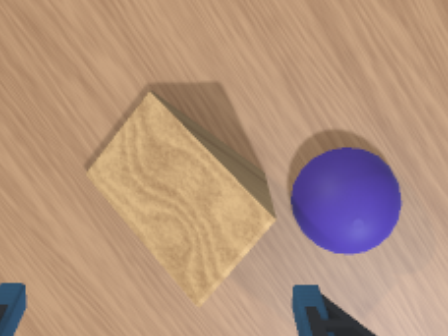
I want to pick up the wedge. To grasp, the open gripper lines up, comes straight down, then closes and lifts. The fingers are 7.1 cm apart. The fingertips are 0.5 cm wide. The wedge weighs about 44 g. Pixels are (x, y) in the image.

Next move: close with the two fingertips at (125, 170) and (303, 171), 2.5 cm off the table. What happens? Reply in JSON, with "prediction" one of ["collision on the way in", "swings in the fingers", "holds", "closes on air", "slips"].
{"prediction": "slips"}
